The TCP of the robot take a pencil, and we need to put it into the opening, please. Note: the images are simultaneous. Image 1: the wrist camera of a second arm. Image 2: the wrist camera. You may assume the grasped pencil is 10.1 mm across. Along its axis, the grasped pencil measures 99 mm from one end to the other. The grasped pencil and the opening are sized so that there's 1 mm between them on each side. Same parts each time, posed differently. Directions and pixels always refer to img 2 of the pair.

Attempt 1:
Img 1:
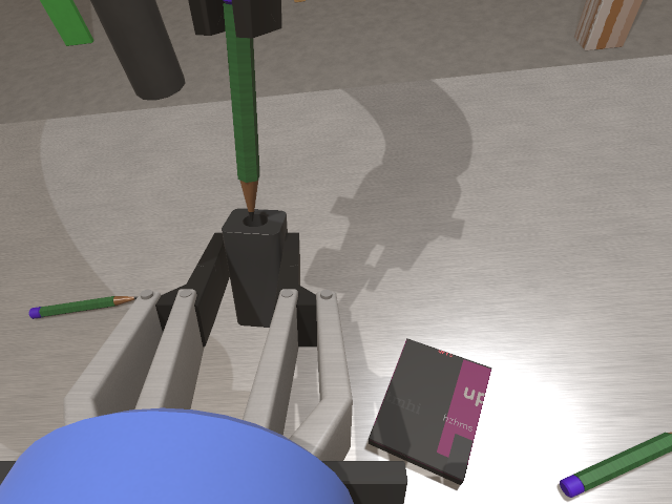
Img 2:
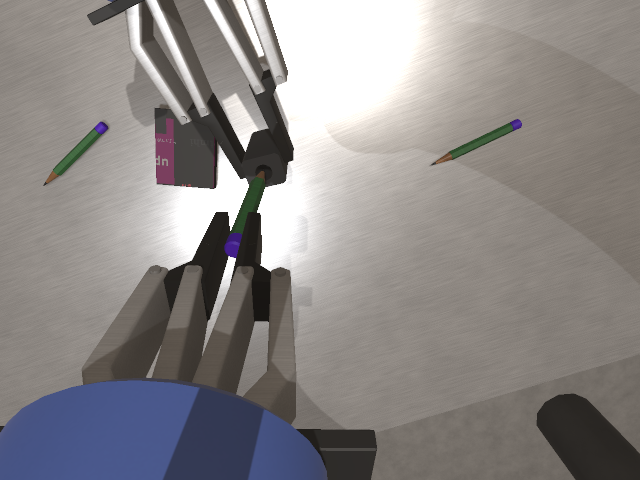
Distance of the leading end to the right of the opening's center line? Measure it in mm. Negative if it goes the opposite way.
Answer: -0.7
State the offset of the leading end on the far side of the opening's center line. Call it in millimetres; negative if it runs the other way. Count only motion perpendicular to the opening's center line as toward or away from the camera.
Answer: -2.9
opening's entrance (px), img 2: (263, 172)
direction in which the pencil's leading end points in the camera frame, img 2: [0.06, -0.56, 0.83]

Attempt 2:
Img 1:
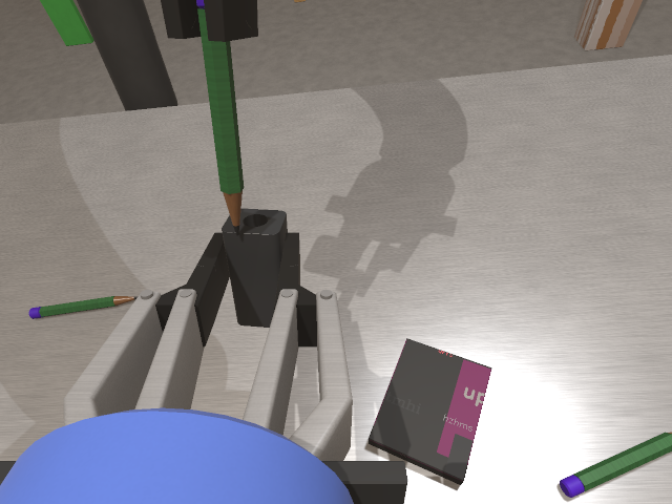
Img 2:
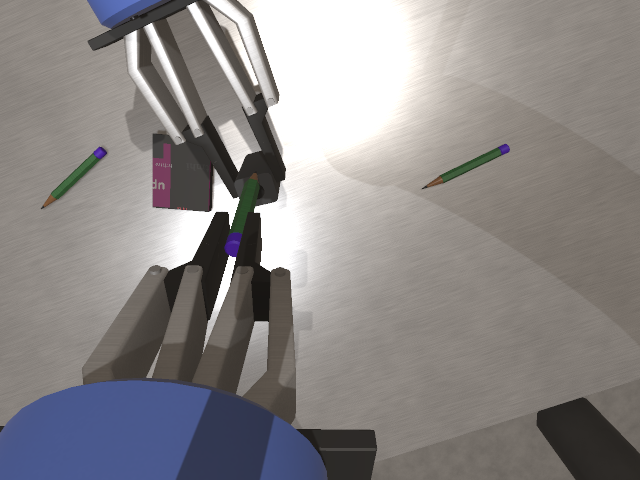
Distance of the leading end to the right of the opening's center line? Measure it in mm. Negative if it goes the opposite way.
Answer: -4.1
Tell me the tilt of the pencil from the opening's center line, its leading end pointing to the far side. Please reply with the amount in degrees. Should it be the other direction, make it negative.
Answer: -3
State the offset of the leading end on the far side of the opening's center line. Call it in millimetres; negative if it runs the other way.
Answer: -14.5
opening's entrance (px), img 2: (256, 191)
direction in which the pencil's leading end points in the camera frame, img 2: [0.00, -0.55, 0.84]
